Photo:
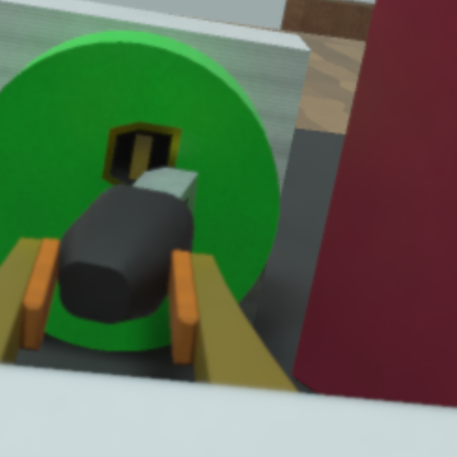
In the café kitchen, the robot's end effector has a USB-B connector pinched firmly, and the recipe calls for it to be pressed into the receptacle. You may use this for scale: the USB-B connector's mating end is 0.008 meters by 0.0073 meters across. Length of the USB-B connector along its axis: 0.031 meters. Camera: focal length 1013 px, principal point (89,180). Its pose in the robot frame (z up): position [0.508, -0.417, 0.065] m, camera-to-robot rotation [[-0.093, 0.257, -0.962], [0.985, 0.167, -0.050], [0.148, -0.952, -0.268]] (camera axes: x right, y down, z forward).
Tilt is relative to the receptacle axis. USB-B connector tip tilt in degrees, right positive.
13.5
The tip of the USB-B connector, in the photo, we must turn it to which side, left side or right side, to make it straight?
left
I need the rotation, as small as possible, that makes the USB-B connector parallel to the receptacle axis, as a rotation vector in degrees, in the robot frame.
[0, -7, 13]
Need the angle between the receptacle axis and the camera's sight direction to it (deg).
13.9°
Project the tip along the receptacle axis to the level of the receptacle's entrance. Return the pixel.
(170,186)
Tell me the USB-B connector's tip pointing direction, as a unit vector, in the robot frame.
[-0.97, 0.23, 0.12]
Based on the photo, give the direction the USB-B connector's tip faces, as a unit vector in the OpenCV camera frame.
[0.33, -0.32, 0.89]
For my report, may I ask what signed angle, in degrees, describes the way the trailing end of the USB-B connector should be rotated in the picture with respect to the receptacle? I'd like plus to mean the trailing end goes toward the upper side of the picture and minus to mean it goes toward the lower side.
+4.8°
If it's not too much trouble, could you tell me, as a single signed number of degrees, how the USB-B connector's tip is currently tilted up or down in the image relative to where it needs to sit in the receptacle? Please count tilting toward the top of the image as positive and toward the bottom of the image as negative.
+4.8°
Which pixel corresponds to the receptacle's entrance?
(140,159)
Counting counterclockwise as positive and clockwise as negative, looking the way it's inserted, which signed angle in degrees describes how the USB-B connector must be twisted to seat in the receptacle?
-4.1°
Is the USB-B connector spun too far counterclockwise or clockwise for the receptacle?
Counterclockwise
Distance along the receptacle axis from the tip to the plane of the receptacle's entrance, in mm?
Can't tell exactly from nearly end-on: probably 0 to 15 mm. A look from the side would help.
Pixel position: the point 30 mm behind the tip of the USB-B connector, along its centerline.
(98,288)
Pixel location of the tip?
(169,195)
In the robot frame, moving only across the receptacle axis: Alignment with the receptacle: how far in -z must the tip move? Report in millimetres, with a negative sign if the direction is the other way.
-3.2
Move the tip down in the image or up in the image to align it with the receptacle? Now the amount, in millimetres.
up, 3.8 mm
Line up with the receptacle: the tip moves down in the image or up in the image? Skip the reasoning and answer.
up
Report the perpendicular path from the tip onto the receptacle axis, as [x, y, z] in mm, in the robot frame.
[0.0, -4.7, 3.2]
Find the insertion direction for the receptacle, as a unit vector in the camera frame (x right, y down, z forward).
[0.10, -0.26, 0.96]
